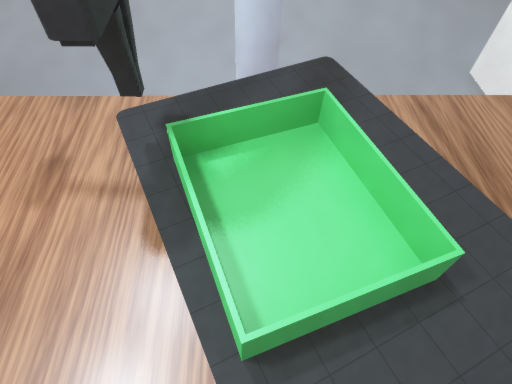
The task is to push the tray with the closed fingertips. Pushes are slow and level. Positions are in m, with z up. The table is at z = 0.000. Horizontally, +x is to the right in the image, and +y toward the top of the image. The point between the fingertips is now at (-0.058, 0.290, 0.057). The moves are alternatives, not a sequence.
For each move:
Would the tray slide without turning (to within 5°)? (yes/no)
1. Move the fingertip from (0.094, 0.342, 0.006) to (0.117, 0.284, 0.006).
no
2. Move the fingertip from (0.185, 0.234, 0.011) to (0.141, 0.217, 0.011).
yes
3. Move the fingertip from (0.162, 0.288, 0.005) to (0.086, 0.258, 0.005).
no
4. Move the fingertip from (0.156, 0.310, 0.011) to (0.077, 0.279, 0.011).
no
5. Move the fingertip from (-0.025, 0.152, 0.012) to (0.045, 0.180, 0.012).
yes
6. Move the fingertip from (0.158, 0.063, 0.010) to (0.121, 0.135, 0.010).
yes
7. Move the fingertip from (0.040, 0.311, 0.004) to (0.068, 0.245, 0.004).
yes
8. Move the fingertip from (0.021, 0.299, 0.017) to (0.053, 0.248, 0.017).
yes
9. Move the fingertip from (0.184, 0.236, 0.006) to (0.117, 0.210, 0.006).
yes
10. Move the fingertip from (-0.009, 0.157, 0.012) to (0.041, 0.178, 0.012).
yes
